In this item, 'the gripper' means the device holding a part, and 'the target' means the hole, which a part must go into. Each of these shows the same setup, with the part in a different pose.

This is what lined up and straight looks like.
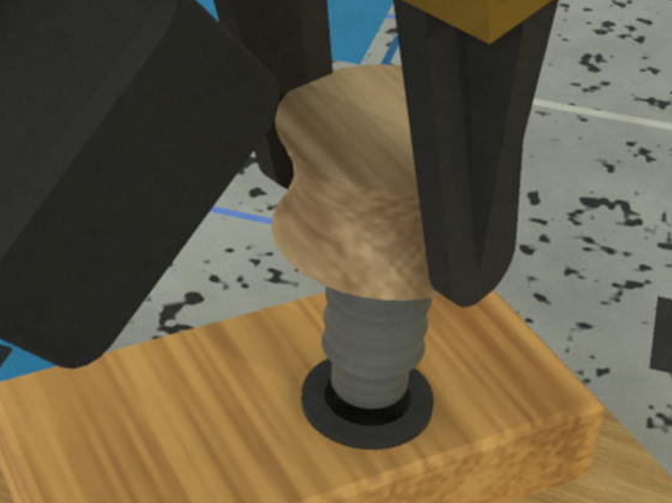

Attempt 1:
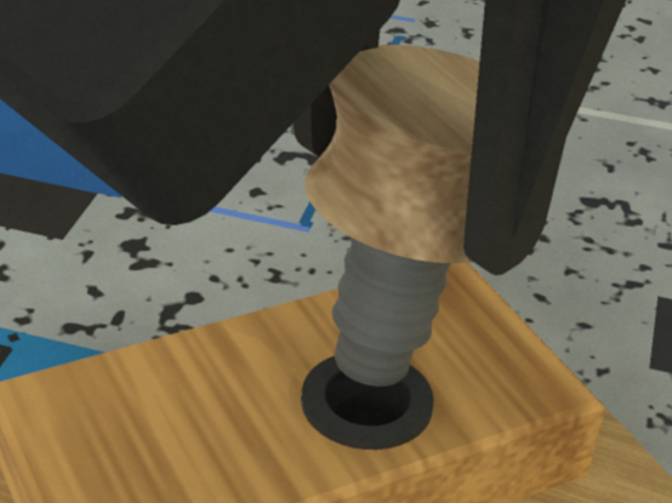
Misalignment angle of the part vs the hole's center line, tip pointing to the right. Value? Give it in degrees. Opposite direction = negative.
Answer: -7.2
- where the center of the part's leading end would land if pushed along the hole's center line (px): x=369, y=378

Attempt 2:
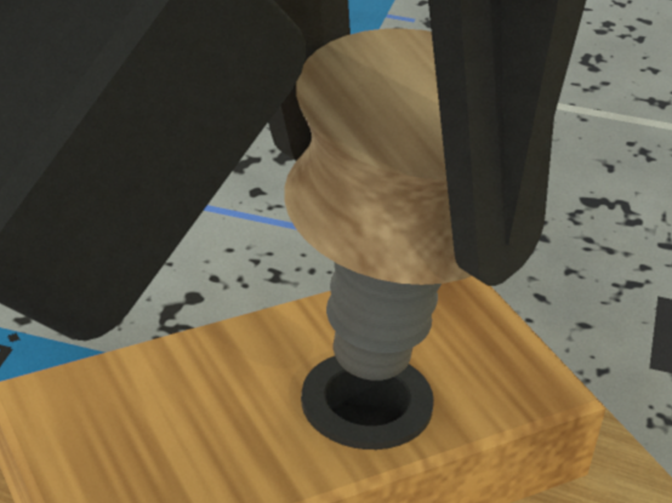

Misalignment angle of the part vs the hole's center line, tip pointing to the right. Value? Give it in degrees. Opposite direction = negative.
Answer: -3.8
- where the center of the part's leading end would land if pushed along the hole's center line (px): x=366, y=397
